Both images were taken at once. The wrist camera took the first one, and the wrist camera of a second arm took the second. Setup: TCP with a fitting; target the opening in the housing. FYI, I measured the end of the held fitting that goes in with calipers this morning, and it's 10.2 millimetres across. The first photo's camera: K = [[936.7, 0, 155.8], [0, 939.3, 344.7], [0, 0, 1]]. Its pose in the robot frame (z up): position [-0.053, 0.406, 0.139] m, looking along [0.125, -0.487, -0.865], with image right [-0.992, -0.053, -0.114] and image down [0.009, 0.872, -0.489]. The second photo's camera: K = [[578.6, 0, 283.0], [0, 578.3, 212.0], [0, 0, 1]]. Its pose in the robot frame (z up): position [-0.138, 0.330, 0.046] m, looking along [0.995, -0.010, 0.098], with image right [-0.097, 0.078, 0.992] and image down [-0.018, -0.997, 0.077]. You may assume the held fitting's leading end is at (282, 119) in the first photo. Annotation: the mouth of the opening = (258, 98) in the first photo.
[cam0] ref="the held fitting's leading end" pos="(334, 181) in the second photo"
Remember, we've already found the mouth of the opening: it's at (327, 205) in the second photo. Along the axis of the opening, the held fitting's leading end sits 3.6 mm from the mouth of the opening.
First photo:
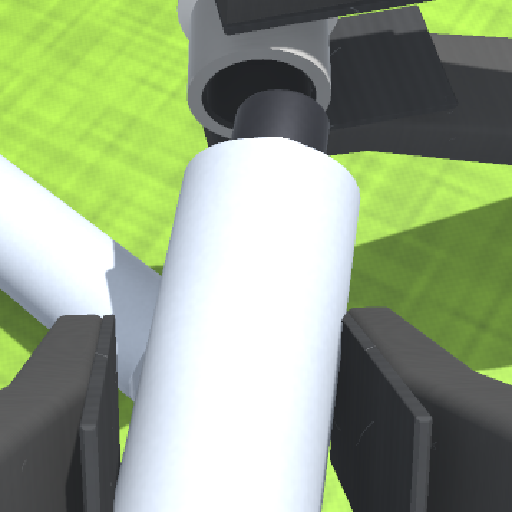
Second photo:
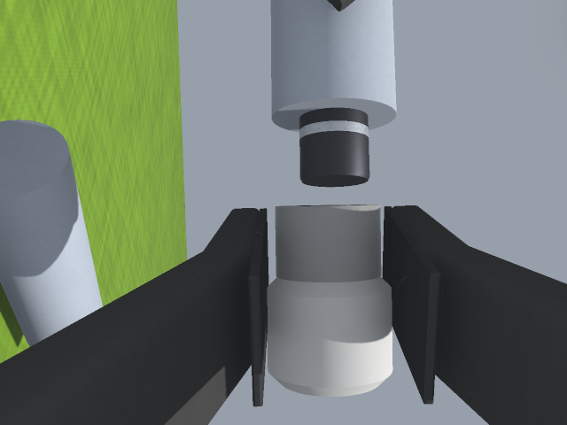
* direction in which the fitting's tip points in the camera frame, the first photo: [0.19, -0.90, 0.40]
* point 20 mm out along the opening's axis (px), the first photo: (258, 256)
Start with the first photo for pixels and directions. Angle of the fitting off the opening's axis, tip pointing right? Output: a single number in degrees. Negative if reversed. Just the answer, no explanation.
9
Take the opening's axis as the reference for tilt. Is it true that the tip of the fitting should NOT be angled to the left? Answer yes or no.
no
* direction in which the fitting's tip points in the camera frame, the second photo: [0.01, 0.99, -0.13]
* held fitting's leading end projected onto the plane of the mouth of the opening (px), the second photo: (335, 205)
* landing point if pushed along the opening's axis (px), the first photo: (282, 93)
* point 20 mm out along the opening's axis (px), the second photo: (325, 73)
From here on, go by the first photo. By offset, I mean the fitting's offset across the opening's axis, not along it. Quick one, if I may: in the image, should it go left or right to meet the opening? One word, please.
left
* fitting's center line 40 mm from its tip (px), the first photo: (222, 470)
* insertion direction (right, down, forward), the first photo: [0.04, -0.91, 0.40]
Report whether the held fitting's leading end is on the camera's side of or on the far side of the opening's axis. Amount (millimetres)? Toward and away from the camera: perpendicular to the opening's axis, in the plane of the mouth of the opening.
camera's side, 0.7 mm
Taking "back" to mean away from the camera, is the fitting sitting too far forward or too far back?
too far forward
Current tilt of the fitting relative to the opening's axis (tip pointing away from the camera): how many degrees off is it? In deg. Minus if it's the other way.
1
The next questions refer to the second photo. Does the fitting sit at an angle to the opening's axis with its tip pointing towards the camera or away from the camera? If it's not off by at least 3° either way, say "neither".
towards
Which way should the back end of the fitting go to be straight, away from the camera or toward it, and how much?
Toward the camera, 9 degrees.
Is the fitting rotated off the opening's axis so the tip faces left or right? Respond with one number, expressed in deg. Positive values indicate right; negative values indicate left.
0
